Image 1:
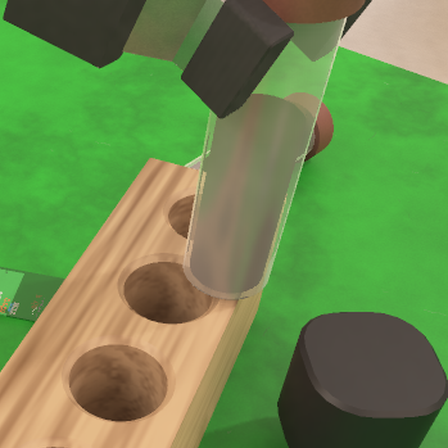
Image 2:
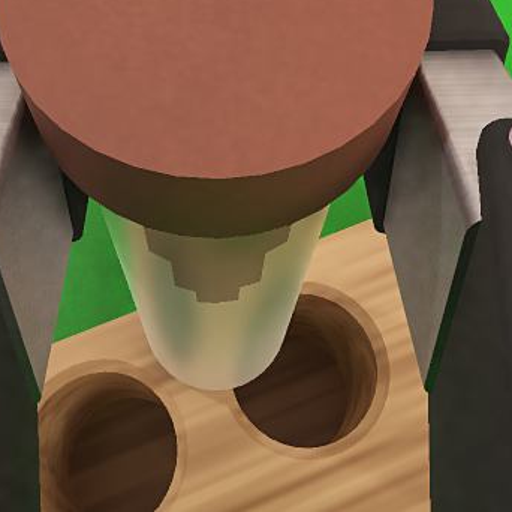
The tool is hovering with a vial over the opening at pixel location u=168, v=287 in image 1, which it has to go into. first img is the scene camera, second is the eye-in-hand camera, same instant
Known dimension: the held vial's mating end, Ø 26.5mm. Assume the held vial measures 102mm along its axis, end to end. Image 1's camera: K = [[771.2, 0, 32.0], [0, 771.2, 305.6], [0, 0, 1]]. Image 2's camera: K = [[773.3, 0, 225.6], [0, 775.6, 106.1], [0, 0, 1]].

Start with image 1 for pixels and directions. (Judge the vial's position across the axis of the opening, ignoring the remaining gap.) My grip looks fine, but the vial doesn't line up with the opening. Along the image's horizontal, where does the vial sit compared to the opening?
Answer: To the right of it.
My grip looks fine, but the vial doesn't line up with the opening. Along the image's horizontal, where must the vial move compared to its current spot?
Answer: To the left of it.
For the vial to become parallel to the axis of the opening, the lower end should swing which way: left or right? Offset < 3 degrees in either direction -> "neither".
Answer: neither
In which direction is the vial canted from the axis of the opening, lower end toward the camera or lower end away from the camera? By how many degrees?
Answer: away, 2 degrees
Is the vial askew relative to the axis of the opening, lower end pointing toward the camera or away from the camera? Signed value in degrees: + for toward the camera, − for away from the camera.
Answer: -2
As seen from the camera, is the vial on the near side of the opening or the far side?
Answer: far
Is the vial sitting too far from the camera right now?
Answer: Yes
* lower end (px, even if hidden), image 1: (225, 270)
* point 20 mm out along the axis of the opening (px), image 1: (175, 237)
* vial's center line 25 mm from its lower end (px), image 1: (239, 209)
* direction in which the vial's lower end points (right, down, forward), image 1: [0.02, 0.67, 0.74]
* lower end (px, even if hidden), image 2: (215, 317)
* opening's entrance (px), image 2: (304, 366)
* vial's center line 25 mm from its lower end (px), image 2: (215, 279)
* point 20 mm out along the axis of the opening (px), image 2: (314, 347)
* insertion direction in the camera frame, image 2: [0.01, 0.45, 0.89]
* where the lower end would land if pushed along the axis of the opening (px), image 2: (216, 319)
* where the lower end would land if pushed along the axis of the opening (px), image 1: (224, 276)
